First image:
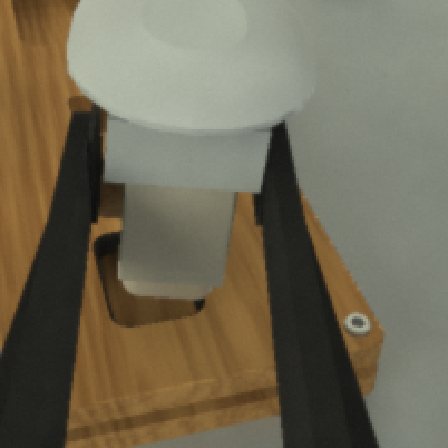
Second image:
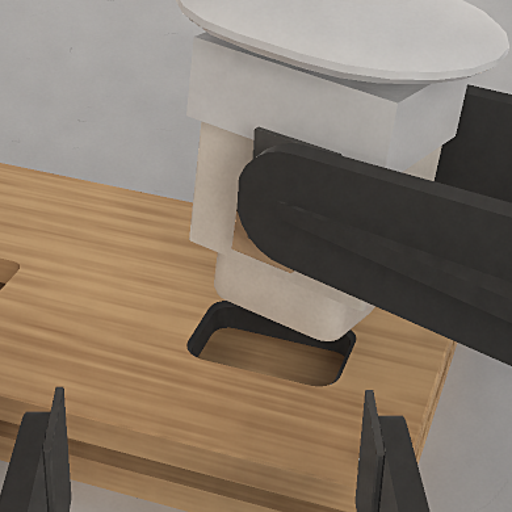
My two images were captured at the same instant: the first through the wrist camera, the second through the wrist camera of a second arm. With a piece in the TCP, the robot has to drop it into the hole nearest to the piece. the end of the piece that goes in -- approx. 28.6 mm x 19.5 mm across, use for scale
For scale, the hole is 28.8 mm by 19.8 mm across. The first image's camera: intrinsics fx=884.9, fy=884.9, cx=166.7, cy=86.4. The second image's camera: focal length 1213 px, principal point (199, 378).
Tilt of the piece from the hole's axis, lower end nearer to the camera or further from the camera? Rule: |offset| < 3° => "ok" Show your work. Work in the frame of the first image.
If it were straight, the piece would be seen about 46° from end-on
It's seen about 45° from end-on
Its rear end leans 46 - 45 = 1° nearer to the camera, so its lower end points further from the camera
Final answer: ok
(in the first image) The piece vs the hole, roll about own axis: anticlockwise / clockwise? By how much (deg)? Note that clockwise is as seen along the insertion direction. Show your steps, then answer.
Across its lower end, its midline runs from (126, 249) to (208, 255)
Matched to the hole, that would run from (127, 257) to (206, 247)
So it's rolled about 15° clockwise
Final answer: clockwise, 15°
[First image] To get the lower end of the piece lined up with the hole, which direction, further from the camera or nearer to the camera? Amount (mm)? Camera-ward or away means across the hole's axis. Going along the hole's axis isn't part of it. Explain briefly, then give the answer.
The first image: lower end at (167, 252), hole at (146, 272)
The second image: lower end at (293, 300), hole at (272, 341)
Let g be the gap along the axis, d the offset away from the first image's camera, and s the offset to the right in the first image
s ≈ 4.9 mm
In the first image it looks 4.3 mm out along the axis: 0.71 g + 0.71 d - 0.01 s = 4.3
In the second image it looks 3.5 mm across the axis (right is positive): -0.89 d + 0.46 s = 3.5
Solving: g = 7.5 mm, d = -1.4 mm
Final answer: further, 1.4 mm
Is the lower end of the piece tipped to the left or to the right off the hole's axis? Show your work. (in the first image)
Lower end at (167, 252)
50 mm back along its center line: (188, 68)
If it were straight, that would be at (168, 65)
The difference has a component of 20.1 px to the right
At about 5.1 px/mm, that's 20.1 / 5.1 = 3.9 mm
Its rear end leans asin(3.9 / 50) = 4° that way, so its lower end points to the left
Final answer: left
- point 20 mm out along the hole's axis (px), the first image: (145, 206)
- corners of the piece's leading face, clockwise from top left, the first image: (129, 209), (207, 214), (209, 300), (123, 294)
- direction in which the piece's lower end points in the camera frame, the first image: [-0.08, 0.82, 0.56]
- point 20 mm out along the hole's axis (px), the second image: (279, 254)
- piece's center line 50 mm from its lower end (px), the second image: (334, 51)
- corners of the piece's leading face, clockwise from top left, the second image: (210, 293), (260, 259), (376, 307), (330, 345)
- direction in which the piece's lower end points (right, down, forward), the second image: [-0.10, 0.82, 0.56]
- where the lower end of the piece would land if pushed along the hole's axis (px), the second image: (290, 332)
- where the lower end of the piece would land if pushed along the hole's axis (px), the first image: (167, 276)
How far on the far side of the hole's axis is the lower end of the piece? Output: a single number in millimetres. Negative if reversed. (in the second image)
3.7
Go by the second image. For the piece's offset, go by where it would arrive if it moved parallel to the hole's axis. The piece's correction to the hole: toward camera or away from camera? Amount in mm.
Toward camera, 3.7 mm.
